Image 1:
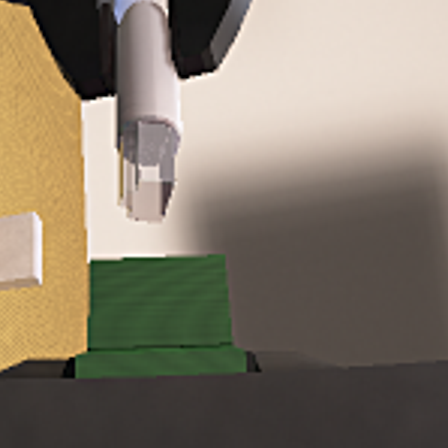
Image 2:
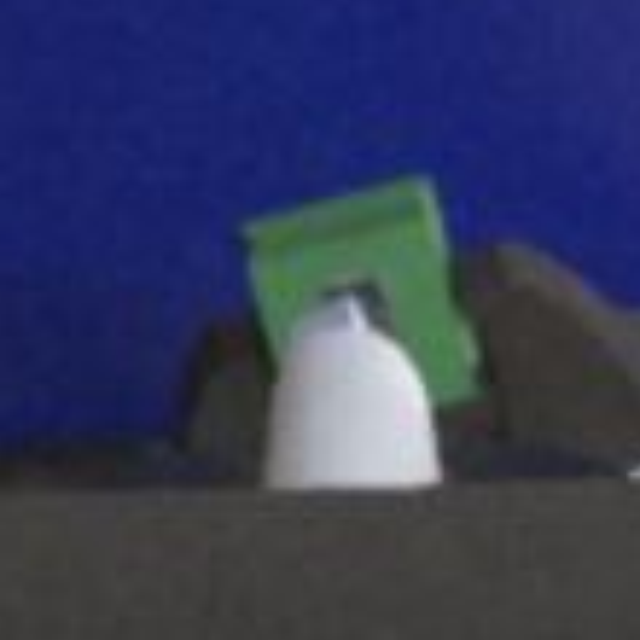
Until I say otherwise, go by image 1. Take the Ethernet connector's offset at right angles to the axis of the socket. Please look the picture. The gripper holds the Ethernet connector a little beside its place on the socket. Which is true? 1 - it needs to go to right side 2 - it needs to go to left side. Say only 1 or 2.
1
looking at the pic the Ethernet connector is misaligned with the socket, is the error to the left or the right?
to the left
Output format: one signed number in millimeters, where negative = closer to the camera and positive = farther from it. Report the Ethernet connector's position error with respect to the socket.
3.3
